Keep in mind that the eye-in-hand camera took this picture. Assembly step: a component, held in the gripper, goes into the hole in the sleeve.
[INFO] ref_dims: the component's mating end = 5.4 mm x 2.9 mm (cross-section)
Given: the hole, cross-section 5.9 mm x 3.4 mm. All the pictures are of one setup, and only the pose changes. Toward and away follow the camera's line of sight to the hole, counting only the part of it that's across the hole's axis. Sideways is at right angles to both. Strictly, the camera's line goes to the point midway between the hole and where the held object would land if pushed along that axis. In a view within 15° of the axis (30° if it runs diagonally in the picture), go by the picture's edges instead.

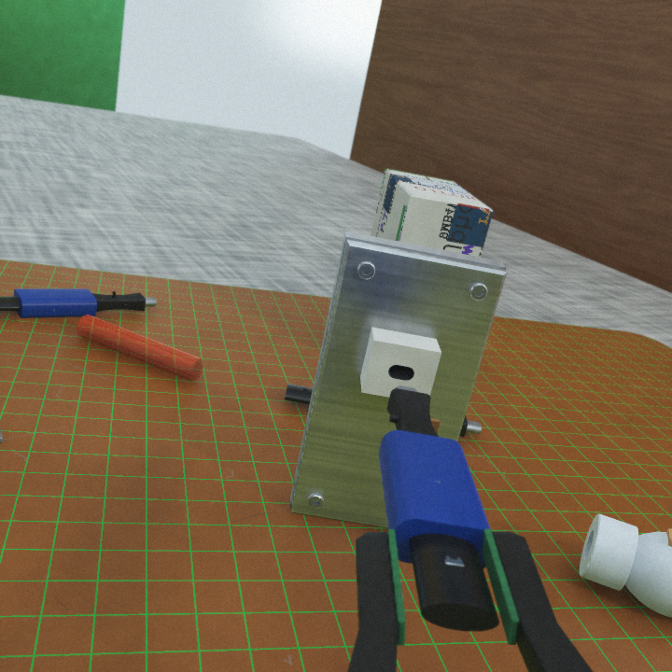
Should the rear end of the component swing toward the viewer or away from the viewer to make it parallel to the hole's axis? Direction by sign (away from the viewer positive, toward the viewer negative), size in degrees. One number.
0

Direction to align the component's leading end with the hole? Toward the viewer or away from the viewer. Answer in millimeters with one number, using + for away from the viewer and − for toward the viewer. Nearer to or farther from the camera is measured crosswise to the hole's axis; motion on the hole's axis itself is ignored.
0

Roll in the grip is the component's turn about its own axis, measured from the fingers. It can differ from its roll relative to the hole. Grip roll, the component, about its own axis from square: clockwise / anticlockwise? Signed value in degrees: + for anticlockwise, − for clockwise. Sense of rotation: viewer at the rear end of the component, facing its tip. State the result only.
-11

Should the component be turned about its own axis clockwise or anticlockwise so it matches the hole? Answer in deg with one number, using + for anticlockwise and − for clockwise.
0

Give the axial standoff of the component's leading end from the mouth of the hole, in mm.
10 mm

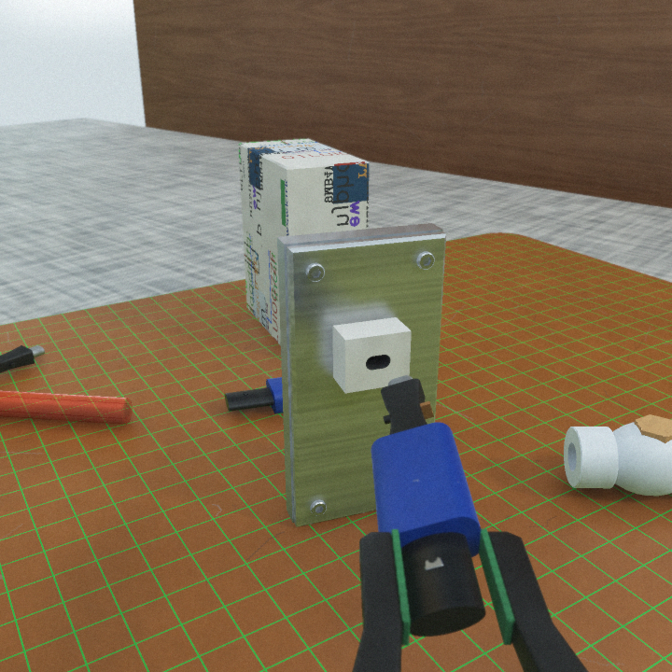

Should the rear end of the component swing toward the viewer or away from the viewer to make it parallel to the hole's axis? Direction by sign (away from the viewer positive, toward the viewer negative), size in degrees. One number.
+12

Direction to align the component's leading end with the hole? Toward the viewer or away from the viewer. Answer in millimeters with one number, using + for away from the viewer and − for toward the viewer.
-1

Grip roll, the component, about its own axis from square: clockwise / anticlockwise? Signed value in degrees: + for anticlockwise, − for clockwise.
+18

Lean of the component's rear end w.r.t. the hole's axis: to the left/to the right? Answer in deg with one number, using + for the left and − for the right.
+14

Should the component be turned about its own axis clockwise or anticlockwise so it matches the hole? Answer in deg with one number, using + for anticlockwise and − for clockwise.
-18

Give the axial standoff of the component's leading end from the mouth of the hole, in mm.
10 mm

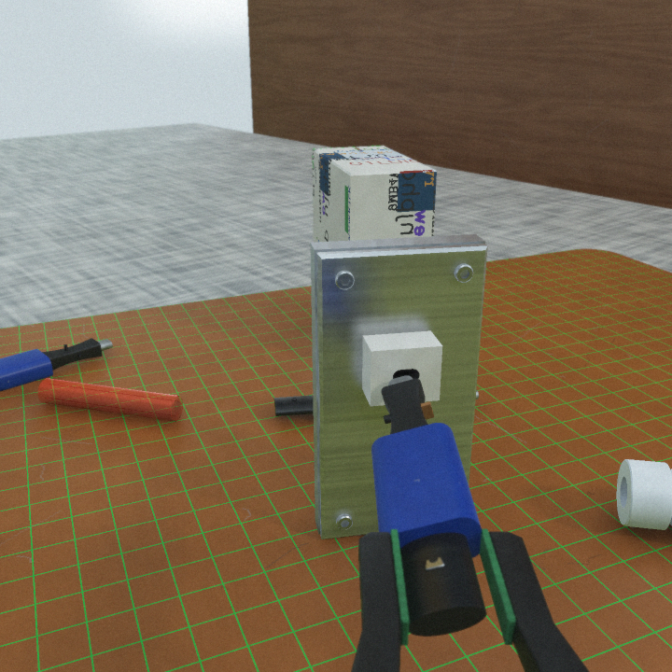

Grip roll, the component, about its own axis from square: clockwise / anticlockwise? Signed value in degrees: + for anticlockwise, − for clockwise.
+17

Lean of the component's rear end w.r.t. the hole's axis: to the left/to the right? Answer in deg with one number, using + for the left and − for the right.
+9

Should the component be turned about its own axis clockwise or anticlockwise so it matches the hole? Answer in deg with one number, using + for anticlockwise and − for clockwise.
-17

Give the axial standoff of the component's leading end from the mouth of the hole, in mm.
2 mm

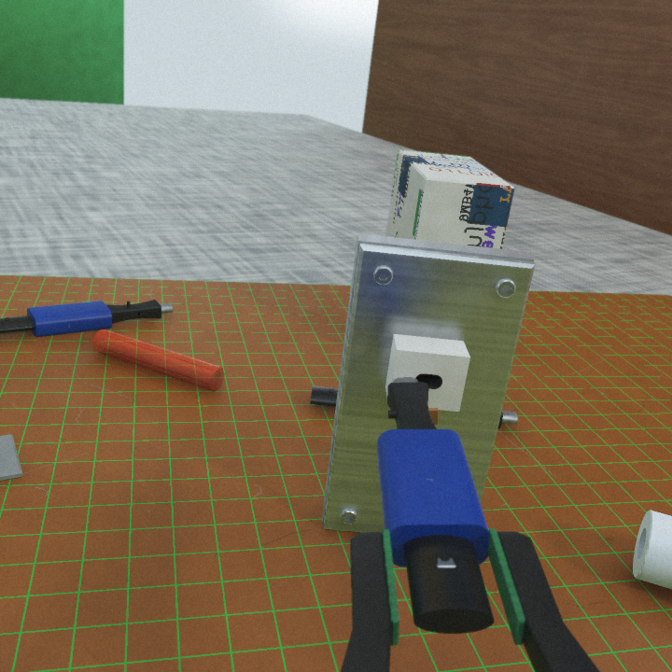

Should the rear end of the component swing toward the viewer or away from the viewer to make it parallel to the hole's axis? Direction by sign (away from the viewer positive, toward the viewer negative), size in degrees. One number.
0

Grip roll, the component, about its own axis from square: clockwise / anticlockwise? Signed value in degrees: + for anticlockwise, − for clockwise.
0

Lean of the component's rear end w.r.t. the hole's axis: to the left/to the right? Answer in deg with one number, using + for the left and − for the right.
0

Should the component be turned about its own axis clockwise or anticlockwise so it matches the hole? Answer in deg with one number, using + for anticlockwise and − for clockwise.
-7

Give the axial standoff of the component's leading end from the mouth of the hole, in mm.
0 mm

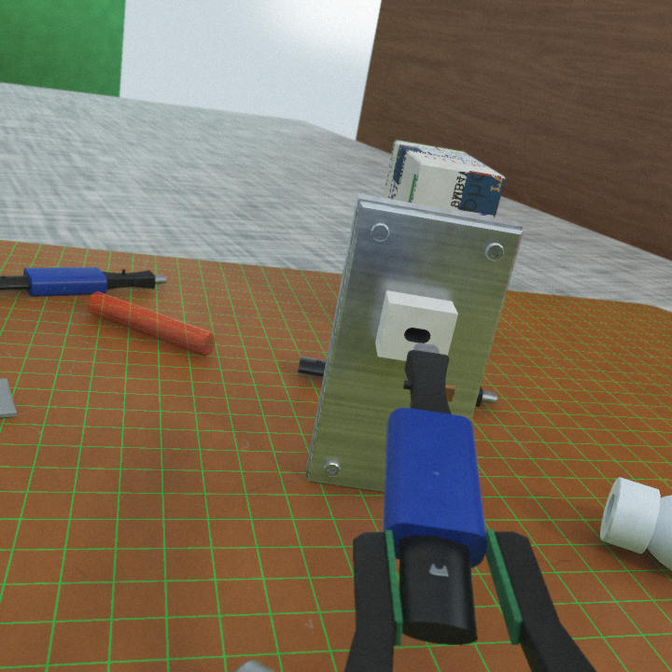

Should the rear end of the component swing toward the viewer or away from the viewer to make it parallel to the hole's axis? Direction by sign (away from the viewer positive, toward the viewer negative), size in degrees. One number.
-8

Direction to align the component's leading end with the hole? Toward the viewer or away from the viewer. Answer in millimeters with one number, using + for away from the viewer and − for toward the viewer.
+1

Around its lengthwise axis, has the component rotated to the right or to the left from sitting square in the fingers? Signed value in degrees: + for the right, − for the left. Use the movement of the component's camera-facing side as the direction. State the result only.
+7

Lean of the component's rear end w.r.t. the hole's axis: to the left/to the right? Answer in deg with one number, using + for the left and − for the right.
+8

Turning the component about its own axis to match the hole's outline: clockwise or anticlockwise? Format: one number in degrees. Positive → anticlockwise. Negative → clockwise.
-3

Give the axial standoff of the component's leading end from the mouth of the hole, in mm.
12 mm

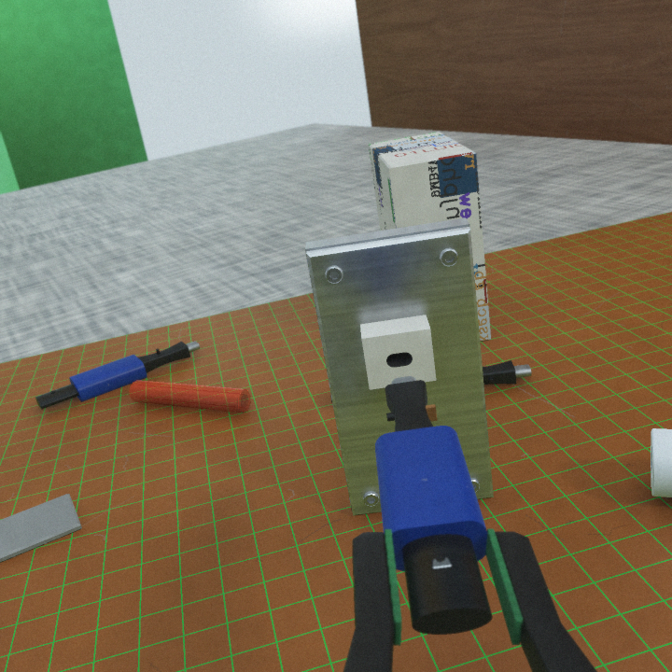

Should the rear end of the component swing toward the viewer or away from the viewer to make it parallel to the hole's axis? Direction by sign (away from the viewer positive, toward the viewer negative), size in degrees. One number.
0

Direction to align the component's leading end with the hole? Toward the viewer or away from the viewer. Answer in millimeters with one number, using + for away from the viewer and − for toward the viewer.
0

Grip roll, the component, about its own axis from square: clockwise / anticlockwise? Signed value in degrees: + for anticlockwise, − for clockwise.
+9

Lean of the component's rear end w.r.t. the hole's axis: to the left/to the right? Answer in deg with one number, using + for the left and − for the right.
0

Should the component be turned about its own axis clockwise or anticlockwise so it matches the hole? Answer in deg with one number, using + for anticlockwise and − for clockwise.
0

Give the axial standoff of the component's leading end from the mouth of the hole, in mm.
12 mm

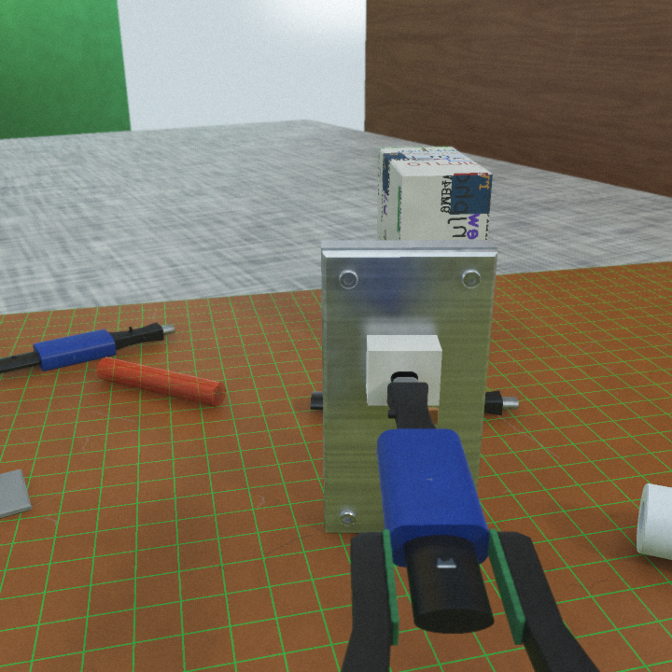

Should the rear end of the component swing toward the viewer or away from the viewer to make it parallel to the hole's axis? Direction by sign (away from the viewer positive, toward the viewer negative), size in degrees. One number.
0

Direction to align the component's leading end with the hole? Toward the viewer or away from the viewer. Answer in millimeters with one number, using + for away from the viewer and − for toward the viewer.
0

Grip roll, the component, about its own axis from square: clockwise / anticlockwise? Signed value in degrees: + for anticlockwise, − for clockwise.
0

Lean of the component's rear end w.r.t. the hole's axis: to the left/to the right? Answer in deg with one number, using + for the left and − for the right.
0

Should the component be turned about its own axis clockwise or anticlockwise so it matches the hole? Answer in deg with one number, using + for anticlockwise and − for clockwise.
0

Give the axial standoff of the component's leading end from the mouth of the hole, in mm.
2 mm

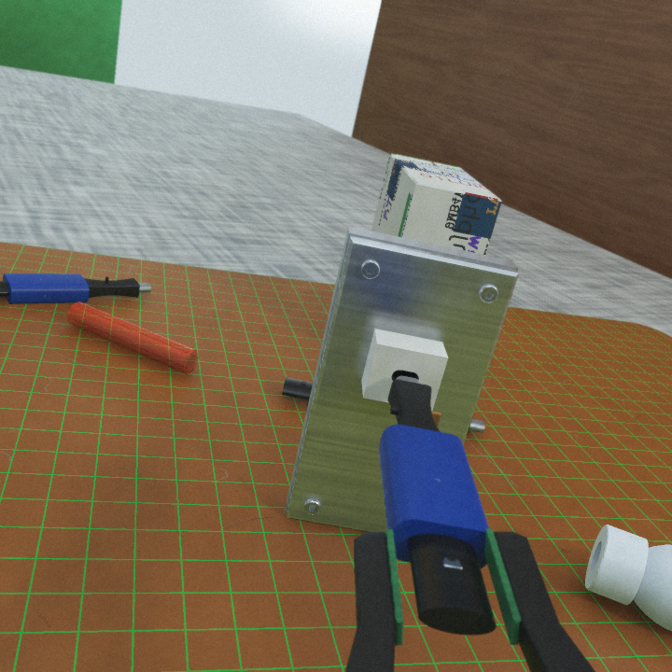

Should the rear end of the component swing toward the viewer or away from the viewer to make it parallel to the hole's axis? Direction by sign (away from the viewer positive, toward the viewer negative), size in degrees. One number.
0

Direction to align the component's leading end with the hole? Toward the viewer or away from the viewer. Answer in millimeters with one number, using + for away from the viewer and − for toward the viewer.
0

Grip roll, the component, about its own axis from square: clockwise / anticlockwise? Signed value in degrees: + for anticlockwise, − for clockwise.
-12

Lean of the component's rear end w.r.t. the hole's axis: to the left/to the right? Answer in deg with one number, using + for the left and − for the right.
0

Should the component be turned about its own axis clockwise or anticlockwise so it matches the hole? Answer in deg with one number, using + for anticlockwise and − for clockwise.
0

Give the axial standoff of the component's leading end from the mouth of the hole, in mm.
2 mm
